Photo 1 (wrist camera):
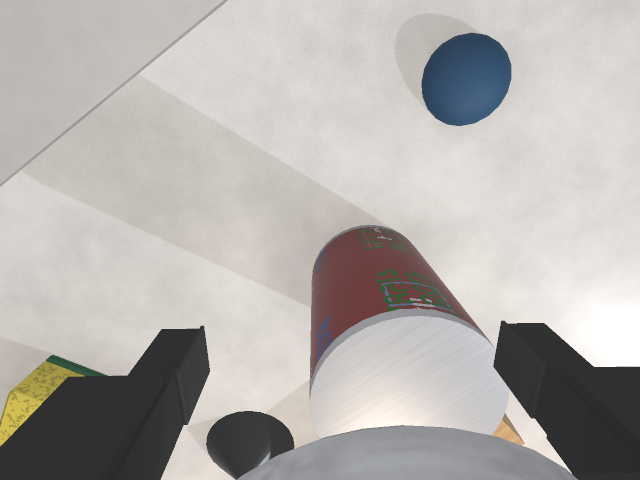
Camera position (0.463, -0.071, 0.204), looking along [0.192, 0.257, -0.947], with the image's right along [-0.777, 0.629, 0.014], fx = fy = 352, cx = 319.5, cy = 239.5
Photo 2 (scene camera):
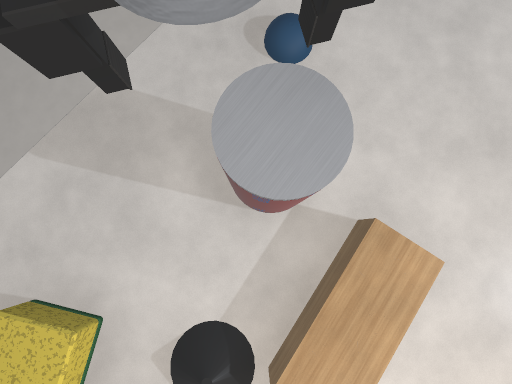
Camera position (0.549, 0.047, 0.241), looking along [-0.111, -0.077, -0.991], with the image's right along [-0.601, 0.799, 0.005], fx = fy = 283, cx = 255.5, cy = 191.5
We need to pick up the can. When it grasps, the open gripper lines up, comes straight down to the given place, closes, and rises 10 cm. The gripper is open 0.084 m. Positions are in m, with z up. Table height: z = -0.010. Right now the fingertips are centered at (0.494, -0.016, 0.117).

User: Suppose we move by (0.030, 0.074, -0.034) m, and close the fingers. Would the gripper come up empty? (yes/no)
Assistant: yes
